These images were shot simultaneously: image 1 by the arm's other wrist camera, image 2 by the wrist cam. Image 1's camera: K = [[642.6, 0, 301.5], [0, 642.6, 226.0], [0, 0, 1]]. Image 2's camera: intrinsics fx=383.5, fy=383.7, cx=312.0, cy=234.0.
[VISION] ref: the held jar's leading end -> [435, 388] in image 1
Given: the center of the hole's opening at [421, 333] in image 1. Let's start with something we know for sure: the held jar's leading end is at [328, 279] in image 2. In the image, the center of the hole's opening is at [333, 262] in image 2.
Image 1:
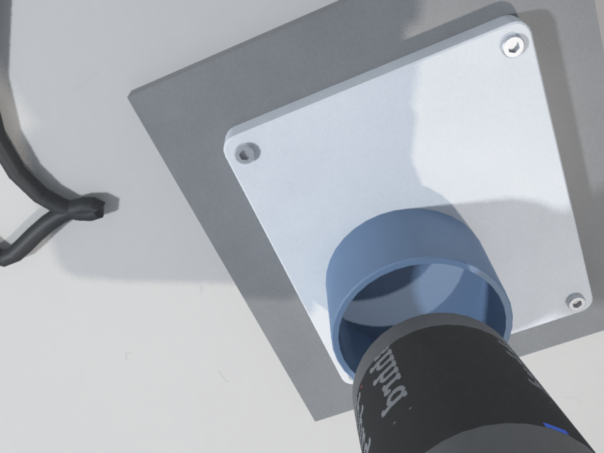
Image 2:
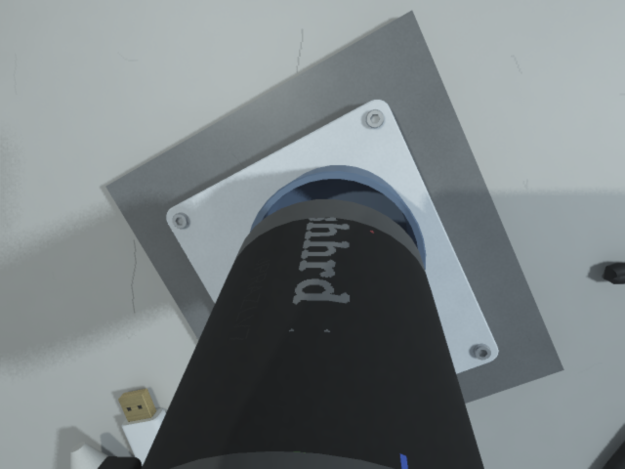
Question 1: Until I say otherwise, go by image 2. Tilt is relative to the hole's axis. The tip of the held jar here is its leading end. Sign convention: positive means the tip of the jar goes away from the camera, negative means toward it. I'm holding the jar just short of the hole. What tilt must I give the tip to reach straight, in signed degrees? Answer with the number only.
16
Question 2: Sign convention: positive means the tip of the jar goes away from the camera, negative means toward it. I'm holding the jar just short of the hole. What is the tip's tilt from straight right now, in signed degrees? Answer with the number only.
-16
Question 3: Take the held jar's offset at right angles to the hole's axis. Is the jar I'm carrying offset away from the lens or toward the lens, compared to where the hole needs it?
It's offset toward the lens.
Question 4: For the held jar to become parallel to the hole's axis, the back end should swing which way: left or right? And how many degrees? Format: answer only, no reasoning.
4° left
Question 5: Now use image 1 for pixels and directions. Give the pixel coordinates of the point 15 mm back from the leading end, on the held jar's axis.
[449, 420]
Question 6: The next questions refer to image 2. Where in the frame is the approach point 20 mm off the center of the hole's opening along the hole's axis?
[328, 289]
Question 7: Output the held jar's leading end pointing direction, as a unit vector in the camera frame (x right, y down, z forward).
[0.08, -0.51, 0.86]
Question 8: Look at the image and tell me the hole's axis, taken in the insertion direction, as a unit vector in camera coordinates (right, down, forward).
[0.11, -0.24, 0.96]
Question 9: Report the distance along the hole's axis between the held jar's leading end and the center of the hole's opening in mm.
18.8 mm
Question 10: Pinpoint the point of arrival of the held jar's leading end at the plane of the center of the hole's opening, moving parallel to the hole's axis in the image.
[333, 255]
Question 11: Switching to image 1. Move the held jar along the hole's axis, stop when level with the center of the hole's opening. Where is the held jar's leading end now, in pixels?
[421, 339]
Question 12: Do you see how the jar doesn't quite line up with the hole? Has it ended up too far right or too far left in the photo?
It's ended up too far left.
